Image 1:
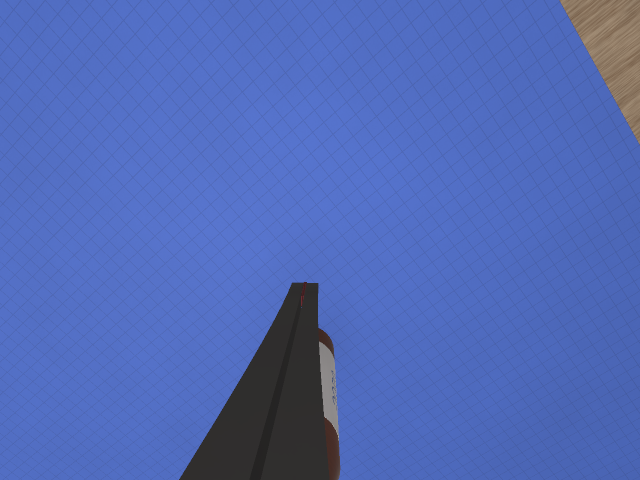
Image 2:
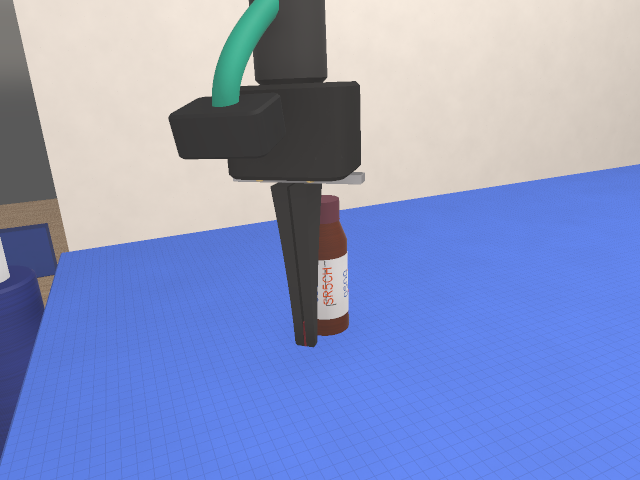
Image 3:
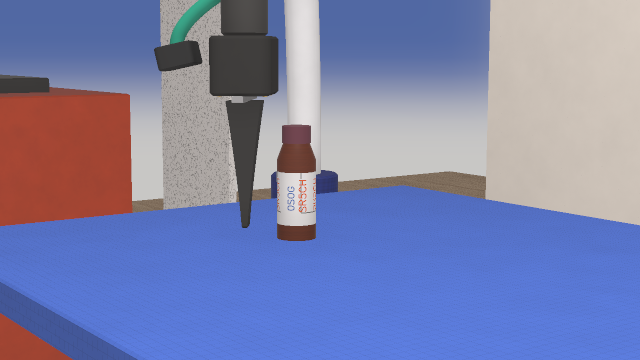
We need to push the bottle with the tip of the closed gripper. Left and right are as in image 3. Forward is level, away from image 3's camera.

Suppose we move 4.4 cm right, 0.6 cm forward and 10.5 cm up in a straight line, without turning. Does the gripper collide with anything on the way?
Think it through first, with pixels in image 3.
Path of the gripper's tip: (245, 226) to (290, 120)
Height above the table: 1.0 cm to 11.4 cm
After 8.4 cm, a finger hits the bottle at (282, 125).
Answer: Yes
